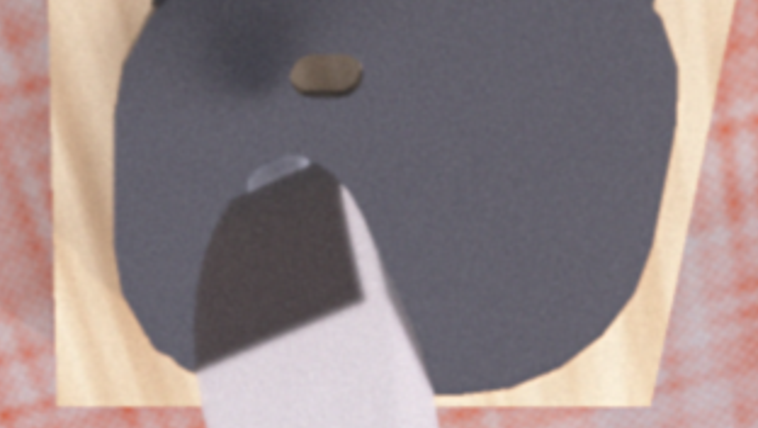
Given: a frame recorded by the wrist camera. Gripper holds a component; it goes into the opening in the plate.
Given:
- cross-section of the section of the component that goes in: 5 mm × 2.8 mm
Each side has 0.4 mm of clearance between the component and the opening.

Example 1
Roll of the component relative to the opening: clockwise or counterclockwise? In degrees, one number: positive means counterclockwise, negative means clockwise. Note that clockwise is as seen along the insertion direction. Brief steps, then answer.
Across its tip, its midline runs from (263, 170) to (291, 157)
Matched to the opening, that would run from (262, 163) to (292, 164)
So it's rolled about 27° counterclockwise
Answer: 27
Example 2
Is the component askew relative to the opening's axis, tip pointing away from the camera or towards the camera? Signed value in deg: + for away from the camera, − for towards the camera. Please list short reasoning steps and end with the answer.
If it were straight, the component would be seen about 23° from end-on
It's seen about 25° from end-on
Its tail end leans 25 - 23 = 2° away from the camera, so its tip points towards the camera
Answer: -2
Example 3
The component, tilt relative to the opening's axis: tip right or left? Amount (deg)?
1 degree right
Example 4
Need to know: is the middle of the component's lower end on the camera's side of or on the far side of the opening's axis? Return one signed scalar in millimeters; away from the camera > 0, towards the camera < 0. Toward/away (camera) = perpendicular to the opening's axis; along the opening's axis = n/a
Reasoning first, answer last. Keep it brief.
Tip at (277, 164), opening at (327, 76)
Gap along the axis ≈ 8.4 mm
Pushed straight in, it lands at (268, 123)
Its miss has a component of 28.5 px away from the camera
Scale that way ≈ 11.91 px/mm
Offset = 28.5 / 11.91 = 2.4 mm
Answer: 2.4
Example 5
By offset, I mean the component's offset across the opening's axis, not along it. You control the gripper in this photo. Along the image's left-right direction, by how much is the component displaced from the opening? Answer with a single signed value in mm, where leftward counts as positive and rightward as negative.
+5.4 mm
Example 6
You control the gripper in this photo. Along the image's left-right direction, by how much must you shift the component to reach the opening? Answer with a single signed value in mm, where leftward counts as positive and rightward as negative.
-5.4 mm
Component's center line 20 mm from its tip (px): (299, 291)
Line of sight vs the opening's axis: 21 degrees
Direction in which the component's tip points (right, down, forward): [0.01, -0.57, 0.82]
